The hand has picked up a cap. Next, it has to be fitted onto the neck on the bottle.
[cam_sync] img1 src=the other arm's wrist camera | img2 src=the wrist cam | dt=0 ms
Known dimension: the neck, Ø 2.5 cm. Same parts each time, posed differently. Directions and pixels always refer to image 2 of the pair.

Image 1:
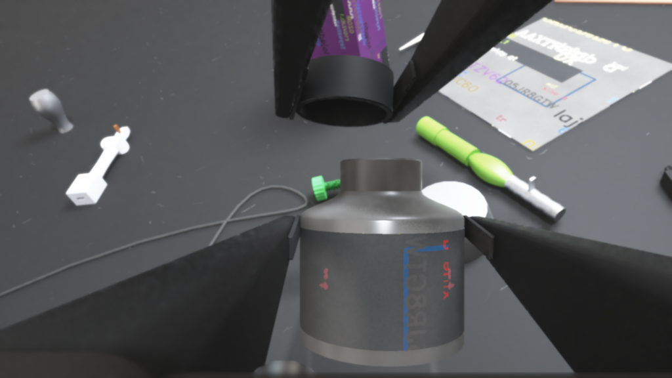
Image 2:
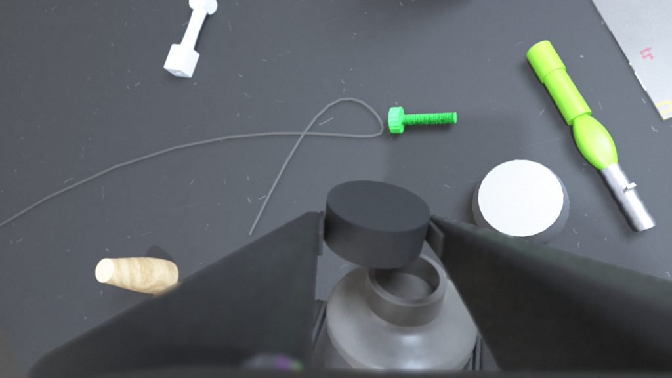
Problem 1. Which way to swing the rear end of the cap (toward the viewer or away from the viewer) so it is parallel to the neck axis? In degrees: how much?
toward, 7°

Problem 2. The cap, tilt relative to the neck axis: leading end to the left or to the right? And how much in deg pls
left, 4°

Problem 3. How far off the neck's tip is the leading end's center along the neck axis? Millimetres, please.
14.0 mm

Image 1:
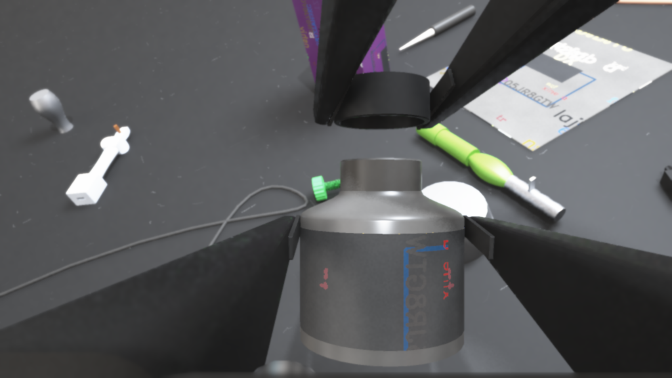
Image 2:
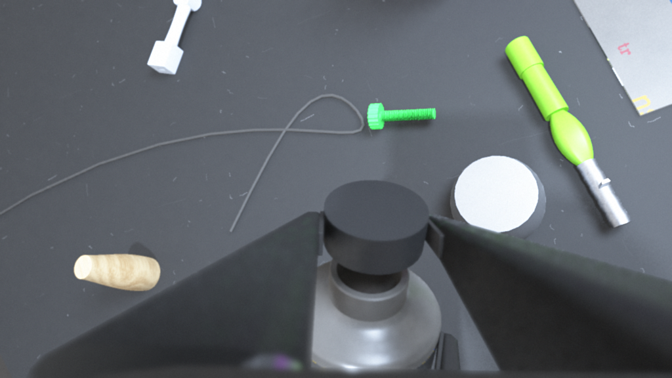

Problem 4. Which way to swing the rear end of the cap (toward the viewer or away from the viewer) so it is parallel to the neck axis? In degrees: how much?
0°

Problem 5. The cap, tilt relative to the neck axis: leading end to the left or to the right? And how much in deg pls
0°

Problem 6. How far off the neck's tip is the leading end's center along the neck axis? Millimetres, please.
11.7 mm
